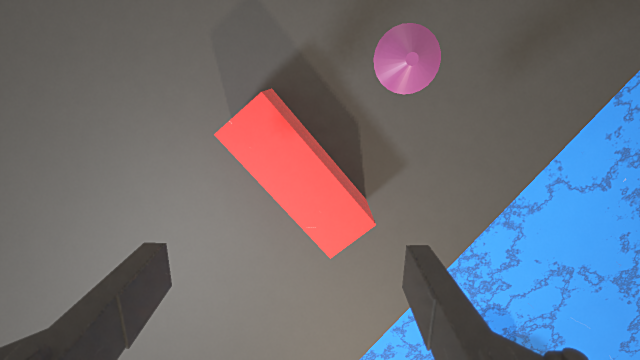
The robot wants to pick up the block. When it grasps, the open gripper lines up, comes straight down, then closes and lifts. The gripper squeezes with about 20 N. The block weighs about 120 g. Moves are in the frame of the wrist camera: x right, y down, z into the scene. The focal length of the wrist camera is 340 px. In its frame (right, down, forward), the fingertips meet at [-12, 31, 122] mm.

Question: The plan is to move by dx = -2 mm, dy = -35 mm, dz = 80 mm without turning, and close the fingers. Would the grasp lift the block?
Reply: Yes.

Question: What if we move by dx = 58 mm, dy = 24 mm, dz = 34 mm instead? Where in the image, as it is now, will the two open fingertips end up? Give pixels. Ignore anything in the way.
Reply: [328, 298] and [511, 299]

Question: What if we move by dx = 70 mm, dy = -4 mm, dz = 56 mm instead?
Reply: [351, 229] and [511, 230]

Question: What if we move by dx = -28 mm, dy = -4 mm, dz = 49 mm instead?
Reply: [155, 233] and [323, 234]

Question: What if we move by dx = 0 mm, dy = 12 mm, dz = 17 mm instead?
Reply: [187, 285] and [393, 286]

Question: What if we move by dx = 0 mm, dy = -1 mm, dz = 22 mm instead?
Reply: [192, 249] and [391, 251]

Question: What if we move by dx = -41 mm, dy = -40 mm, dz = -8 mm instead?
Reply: [36, 151] and [288, 154]

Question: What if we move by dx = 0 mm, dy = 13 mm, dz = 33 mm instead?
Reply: [201, 275] and [386, 276]
